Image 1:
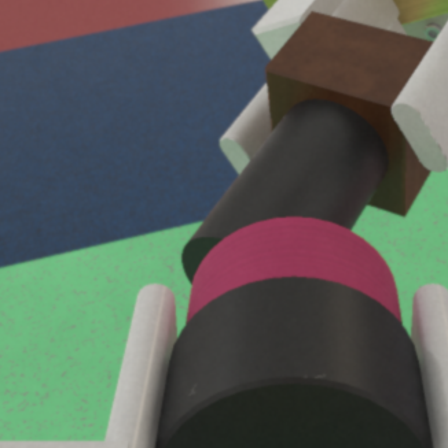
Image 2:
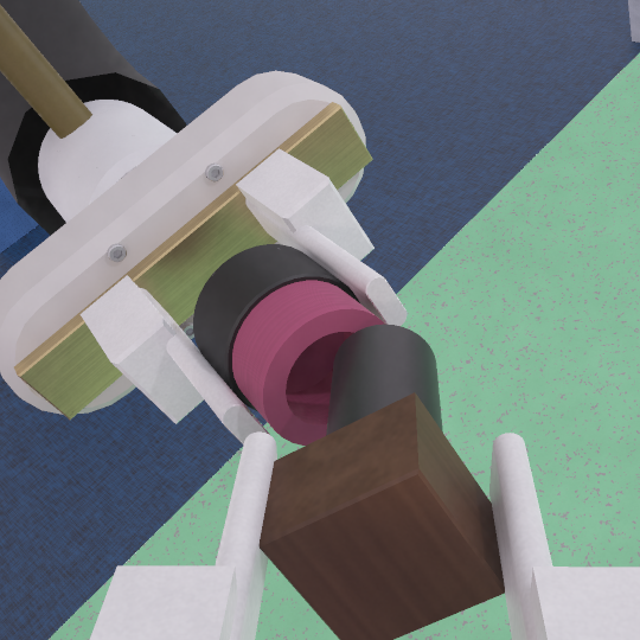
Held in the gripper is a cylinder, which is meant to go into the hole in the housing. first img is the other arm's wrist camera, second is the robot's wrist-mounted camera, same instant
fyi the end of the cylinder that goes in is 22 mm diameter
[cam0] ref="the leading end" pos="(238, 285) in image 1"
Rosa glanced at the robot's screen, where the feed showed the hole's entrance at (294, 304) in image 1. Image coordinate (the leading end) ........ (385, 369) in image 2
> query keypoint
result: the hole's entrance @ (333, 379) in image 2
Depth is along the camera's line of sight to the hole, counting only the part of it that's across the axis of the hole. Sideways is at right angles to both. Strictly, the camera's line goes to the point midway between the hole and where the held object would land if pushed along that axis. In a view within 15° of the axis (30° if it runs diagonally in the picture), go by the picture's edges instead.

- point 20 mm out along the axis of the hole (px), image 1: (294, 233)
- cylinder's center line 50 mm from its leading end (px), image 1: (364, 103)
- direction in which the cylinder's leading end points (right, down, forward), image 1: [-0.46, 0.59, -0.66]
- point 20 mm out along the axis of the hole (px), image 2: (381, 424)
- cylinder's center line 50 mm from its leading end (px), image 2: (384, 537)
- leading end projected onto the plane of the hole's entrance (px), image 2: (368, 354)
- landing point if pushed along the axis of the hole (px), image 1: (235, 313)
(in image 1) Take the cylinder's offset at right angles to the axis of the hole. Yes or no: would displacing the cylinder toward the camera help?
Yes
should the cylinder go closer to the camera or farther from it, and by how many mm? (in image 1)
closer to the camera, 2 mm
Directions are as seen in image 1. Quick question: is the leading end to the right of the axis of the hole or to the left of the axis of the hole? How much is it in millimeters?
left, 9 mm
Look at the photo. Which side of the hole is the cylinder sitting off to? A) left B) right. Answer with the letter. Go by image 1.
A
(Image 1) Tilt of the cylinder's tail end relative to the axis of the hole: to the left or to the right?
right
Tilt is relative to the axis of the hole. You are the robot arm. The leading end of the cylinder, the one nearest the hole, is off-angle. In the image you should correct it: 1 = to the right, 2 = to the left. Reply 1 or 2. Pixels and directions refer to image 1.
1
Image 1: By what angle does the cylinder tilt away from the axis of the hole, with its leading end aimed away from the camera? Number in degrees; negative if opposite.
17.6
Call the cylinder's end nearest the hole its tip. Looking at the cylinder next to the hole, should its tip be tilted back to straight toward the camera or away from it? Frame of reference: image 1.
Its tip should be tilted back toward the camera.
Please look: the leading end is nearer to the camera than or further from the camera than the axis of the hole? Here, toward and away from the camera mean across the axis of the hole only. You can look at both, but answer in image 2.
further
